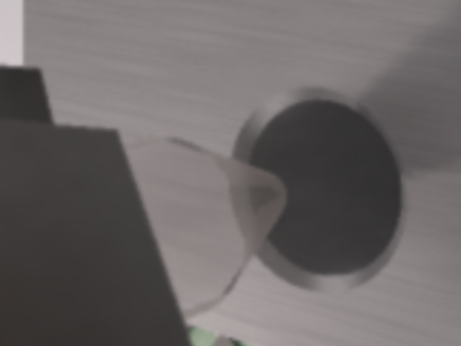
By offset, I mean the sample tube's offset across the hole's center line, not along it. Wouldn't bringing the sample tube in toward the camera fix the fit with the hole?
Yes

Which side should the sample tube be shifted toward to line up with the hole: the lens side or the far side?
the lens side

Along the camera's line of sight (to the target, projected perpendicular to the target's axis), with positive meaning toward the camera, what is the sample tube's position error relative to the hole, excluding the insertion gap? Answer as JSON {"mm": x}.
{"mm": -5.7}

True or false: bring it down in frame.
True

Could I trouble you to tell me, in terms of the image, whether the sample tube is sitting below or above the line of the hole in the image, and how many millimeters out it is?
Above, 1.6 mm
